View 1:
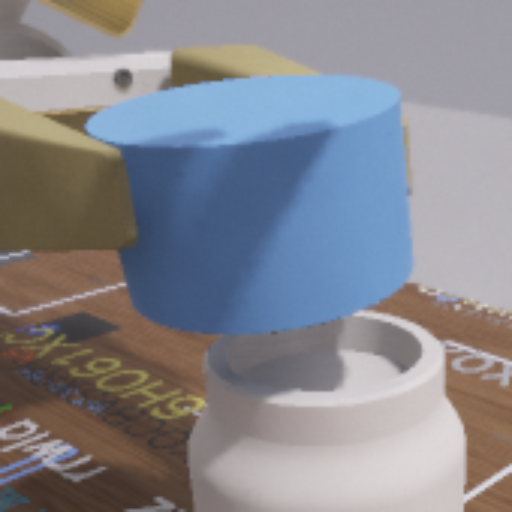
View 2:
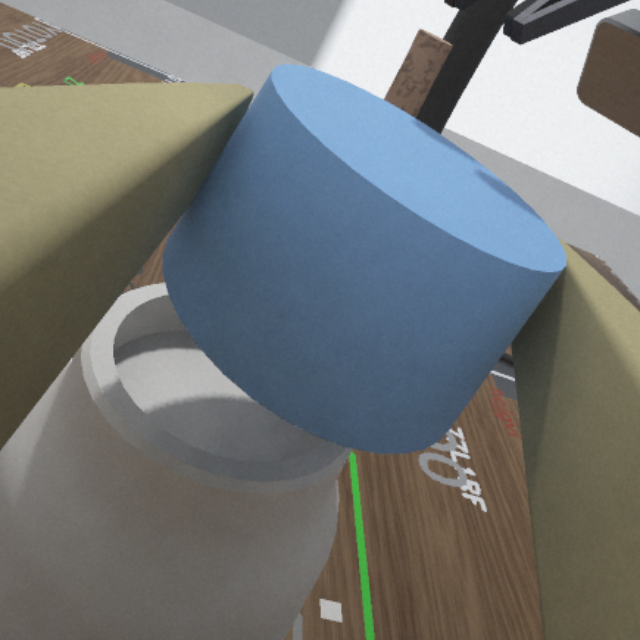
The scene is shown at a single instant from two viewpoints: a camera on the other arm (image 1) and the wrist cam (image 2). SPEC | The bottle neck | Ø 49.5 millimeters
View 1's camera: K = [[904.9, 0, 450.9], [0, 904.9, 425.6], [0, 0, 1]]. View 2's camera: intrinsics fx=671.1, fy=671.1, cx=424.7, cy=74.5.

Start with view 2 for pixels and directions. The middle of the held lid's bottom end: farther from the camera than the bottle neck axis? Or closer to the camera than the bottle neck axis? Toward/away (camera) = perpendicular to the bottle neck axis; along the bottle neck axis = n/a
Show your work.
View 2: bottom at [318, 314], bottle neck at [233, 366]
View 1: bottom at [274, 274], bottle neck at [325, 349]
Let g be the gap along the axis, d the offset away from view 2's camera, and s the offset to the right in view 2
s ≈ 8.8 mm
In view 2 it looks 12.2 mm out along the axis: 0.83 g + 0.56 d - 0.02 s = 12.2
In view 1 it looks 14.9 mm out along the axis: 0.92 g - 0.34 d - 0.19 s = 14.9
Solving: g = 16.9 mm, d = -3.0 mm
=> Closer

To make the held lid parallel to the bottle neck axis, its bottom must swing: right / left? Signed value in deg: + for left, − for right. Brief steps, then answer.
Bottom at [318, 314]
30 mm back along its center line: [415, 167]
If it were straight, that would be at [399, 158]
The difference has a component of 19.3 px right
At about 6.21 px/mm, that's 19.3 / 6.21 = 3.1 mm
Its top leans asin(3.1 / 30) = 6° that way, so its bottom points left
=> -6

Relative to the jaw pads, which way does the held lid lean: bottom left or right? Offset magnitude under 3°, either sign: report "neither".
Left
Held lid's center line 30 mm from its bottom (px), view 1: [248, 116]
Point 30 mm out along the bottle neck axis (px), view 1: [318, 204]
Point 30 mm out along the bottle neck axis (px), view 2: [308, 217]
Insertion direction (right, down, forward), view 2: [-0.45, 0.88, 0.12]
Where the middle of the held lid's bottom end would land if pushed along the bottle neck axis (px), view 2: [274, 398]
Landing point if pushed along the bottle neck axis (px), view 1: [280, 354]

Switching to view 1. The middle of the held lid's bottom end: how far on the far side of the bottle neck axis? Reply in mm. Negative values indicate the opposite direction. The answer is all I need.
-1.5

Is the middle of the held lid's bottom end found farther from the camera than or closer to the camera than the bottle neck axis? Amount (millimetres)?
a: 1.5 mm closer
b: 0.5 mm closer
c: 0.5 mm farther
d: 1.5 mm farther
a
